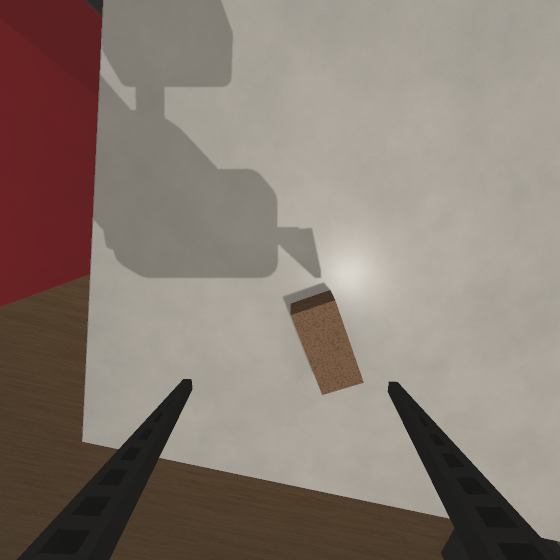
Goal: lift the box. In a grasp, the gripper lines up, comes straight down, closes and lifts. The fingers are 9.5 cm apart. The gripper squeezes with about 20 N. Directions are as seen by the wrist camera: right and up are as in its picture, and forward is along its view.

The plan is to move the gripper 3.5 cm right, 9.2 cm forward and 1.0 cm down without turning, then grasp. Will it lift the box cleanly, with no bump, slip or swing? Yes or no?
Yes

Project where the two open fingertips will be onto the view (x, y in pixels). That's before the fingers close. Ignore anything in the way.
[270, 354] and [387, 355]

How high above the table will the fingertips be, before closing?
2.0 cm

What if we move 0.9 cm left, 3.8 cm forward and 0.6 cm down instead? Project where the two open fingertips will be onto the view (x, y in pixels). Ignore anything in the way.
[197, 370] and [350, 372]

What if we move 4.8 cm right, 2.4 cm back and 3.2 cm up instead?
[293, 327] and [533, 329]

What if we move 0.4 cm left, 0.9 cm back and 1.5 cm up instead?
[176, 358] and [386, 360]

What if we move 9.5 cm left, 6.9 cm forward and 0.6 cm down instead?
[92, 357] and [220, 358]

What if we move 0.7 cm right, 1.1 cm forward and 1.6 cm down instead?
[212, 406] and [394, 408]

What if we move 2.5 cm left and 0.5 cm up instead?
[141, 373] and [336, 375]

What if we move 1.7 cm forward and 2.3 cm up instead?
[201, 330] and [375, 331]

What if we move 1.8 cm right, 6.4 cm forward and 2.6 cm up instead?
[244, 314] and [378, 315]
